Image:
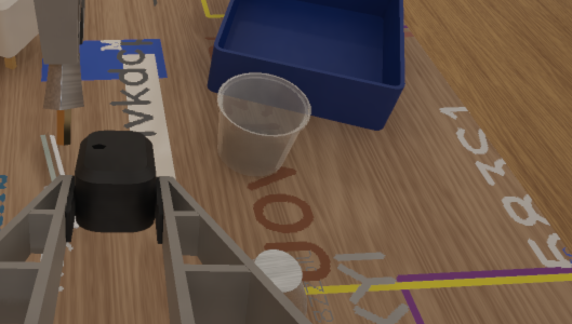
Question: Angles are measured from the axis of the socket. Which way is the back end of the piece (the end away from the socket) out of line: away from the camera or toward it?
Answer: Away from the camera
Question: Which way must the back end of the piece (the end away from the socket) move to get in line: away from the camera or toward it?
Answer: Toward it
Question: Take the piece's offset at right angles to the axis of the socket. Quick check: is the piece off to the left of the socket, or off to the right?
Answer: It's off to the left.
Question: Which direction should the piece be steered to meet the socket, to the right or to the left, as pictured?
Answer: It should be steered to the right.
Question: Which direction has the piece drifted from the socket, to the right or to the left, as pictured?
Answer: It has drifted to the left.
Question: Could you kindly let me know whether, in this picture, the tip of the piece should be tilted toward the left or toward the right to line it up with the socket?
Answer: The tip should be tilted toward the right.
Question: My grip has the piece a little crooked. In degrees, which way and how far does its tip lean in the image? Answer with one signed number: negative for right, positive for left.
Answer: 2°
